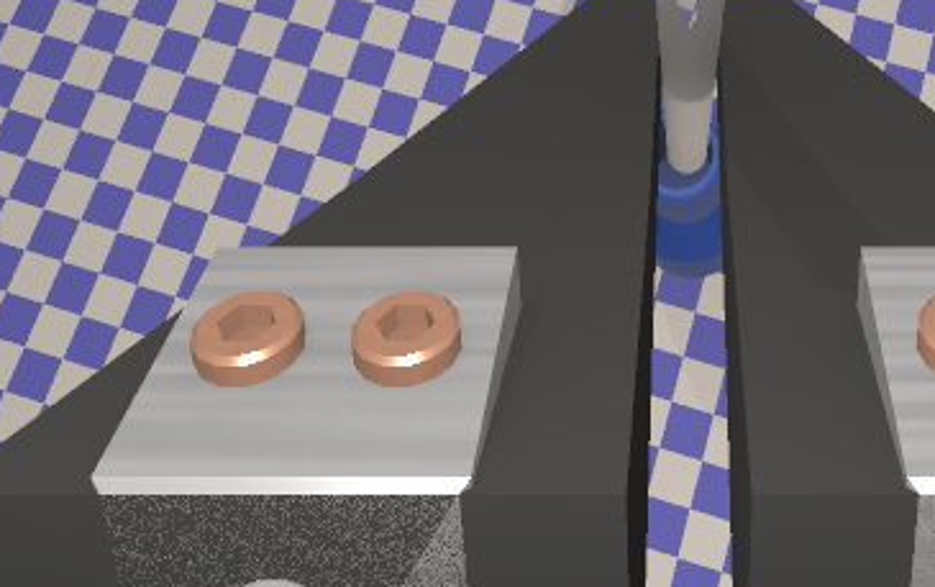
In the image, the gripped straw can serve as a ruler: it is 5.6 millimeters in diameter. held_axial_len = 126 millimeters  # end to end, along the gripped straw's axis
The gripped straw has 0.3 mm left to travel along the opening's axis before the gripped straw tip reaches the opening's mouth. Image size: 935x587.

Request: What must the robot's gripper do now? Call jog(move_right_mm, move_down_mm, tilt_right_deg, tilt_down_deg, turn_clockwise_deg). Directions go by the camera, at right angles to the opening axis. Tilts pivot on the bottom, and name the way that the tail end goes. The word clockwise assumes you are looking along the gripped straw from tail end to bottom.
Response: jog(-1.4, -0.1, -2, 0, 0)
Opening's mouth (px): (677, 152)
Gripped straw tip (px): (686, 153)
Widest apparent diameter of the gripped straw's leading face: 40 px
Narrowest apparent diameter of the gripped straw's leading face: 39 px
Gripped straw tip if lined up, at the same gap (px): (677, 152)
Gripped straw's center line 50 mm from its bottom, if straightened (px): (671, 76)
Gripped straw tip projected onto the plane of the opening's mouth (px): (687, 153)
